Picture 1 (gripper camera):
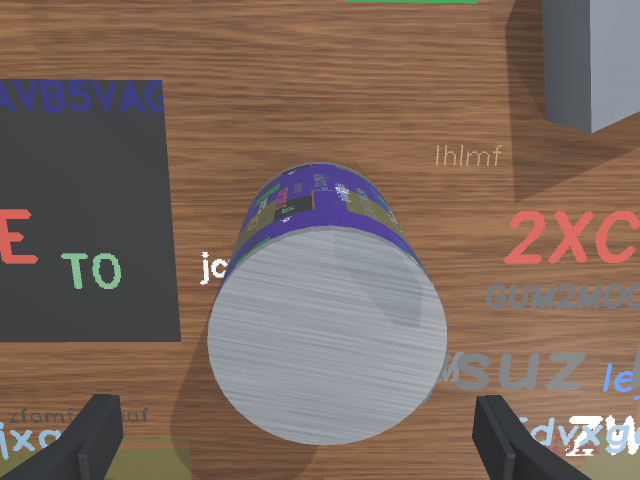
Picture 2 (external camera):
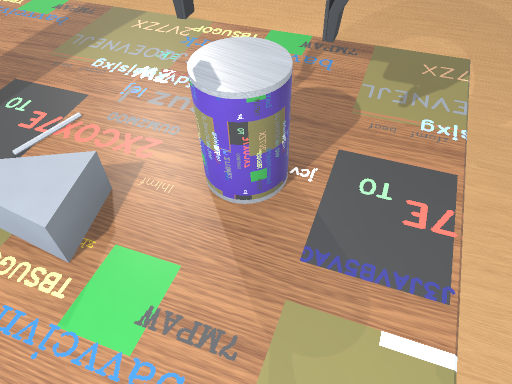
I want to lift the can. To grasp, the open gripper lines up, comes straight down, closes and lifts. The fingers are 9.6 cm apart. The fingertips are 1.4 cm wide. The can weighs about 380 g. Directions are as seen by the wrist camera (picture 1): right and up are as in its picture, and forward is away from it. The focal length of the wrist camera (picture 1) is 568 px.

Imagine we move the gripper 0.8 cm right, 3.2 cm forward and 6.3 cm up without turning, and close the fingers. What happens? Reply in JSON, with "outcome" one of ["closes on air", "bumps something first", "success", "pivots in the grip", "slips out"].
{"outcome": "slips out"}

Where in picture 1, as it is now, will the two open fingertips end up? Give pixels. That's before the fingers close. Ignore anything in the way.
(182, 194) and (472, 198)

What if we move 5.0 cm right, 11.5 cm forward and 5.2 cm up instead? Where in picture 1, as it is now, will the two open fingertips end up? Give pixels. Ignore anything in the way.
(311, 230) and (512, 233)

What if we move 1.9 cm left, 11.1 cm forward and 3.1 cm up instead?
(164, 274) and (369, 276)

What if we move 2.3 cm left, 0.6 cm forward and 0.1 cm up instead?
(48, 403) and (388, 404)
